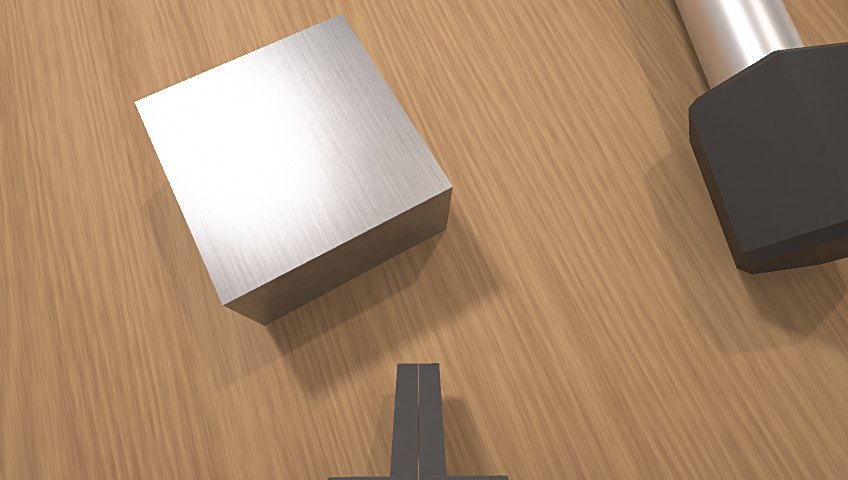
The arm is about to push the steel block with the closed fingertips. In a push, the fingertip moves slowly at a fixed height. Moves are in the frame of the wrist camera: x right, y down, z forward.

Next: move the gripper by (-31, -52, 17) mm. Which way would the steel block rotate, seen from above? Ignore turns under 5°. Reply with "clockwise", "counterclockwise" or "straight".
straight

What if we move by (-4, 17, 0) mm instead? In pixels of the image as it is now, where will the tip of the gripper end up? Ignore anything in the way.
(404, 448)
